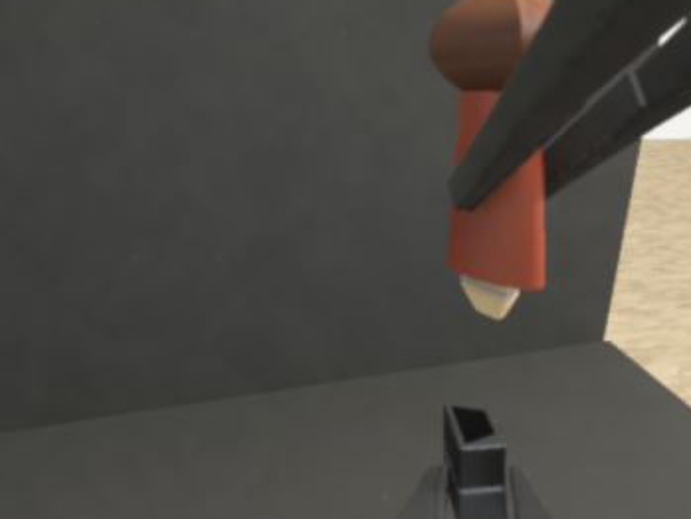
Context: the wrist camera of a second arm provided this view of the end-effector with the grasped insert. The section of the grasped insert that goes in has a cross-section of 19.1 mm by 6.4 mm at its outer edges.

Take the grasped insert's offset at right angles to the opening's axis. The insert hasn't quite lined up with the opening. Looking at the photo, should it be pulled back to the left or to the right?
It should be pulled back to the left.
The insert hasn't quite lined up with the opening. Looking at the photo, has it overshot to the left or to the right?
It has overshot to the right.
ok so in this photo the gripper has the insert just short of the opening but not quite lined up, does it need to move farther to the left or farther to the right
farther to the left
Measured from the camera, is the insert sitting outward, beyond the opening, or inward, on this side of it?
Outward
